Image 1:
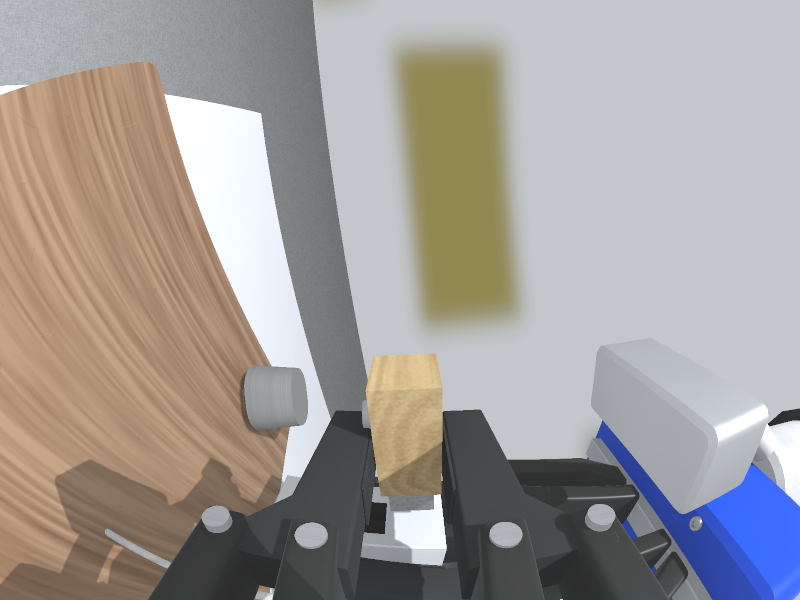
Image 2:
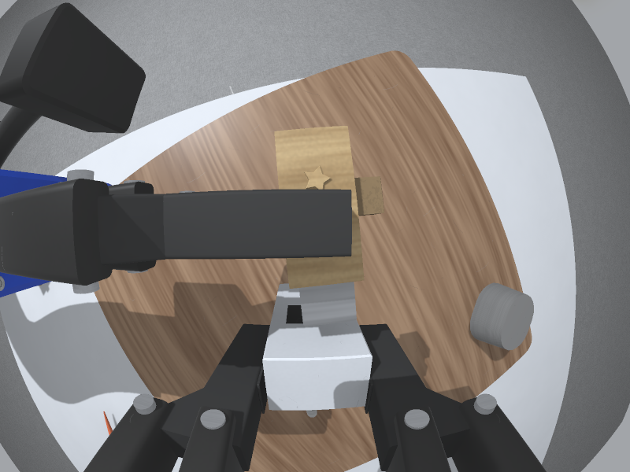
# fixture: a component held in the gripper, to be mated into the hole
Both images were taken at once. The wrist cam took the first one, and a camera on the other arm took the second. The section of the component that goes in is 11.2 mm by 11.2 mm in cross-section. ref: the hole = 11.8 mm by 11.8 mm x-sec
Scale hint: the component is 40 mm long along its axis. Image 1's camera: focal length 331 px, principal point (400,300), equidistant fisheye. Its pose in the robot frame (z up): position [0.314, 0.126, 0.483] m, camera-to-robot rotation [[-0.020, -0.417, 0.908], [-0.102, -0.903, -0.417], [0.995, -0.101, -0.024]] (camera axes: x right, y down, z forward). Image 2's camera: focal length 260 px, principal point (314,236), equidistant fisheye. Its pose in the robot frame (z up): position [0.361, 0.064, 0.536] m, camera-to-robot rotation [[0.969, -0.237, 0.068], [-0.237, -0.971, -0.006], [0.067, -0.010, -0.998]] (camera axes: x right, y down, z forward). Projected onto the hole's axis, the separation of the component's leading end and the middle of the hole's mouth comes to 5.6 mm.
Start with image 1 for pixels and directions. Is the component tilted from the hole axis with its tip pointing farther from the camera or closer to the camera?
Farther
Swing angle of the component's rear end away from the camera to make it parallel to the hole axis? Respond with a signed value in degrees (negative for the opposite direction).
+5
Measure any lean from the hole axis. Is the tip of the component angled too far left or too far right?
Too far right
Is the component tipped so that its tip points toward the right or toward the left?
Its tip points toward the right.
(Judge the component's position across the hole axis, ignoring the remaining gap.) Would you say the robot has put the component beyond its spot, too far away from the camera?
Yes
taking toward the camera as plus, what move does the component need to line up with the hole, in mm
+4.3 mm
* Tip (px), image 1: (412,495)
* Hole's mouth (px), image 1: (364,516)
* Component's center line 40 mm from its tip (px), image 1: (404,371)
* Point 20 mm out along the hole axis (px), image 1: (364,463)
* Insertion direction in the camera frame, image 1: [-0.07, 0.98, 0.20]
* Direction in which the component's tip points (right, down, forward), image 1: [0.06, 0.95, 0.29]
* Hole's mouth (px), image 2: (308,313)
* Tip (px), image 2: (327,315)
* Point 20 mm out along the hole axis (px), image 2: (307,243)
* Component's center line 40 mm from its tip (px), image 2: (310,139)
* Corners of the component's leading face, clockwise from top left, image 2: (304,310), (347,305), (355,320), (304,326)
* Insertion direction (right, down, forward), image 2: [0.00, 0.99, 0.16]
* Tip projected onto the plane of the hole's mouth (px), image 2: (327,336)
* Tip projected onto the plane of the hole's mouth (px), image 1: (410,508)
